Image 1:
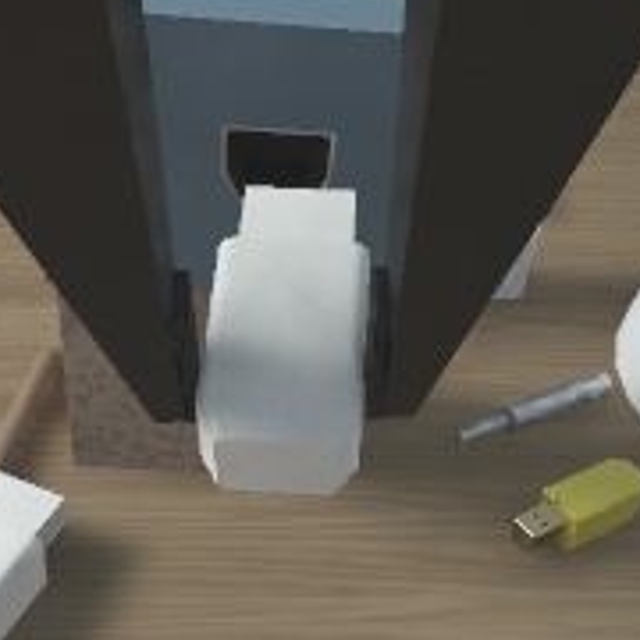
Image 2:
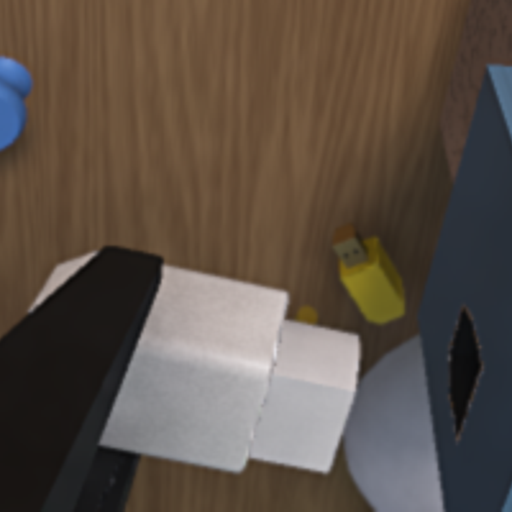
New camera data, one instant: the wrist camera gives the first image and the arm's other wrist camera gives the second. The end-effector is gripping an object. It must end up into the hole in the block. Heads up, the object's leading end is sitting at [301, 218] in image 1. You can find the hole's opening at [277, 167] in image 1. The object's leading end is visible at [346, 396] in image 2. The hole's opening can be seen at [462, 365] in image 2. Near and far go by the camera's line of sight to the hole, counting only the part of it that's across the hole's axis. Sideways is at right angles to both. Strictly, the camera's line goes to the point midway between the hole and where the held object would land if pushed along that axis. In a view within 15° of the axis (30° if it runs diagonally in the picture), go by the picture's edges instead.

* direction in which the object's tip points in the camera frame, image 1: [0.06, -0.85, 0.52]

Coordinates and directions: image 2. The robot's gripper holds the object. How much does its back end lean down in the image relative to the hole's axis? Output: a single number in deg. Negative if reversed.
-10

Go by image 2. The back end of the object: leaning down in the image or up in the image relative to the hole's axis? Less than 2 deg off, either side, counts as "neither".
up
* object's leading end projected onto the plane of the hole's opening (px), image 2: [460, 395]

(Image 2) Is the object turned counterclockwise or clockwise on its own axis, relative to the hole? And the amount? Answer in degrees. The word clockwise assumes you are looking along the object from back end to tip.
5 deg counterclockwise

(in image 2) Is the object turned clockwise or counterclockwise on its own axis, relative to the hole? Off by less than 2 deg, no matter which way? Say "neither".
counterclockwise

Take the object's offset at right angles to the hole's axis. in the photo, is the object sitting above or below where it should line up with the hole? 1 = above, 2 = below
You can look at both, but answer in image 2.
2
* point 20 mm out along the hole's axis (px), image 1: [277, 225]
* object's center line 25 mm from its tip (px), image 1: [291, 320]
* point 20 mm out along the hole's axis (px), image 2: [358, 365]

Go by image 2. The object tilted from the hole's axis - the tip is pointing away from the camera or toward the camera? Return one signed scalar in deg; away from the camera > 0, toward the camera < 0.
-2

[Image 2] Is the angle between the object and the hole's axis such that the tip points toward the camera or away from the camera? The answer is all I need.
toward
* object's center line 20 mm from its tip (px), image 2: [238, 373]
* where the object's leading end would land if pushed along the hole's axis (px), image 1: [299, 155]
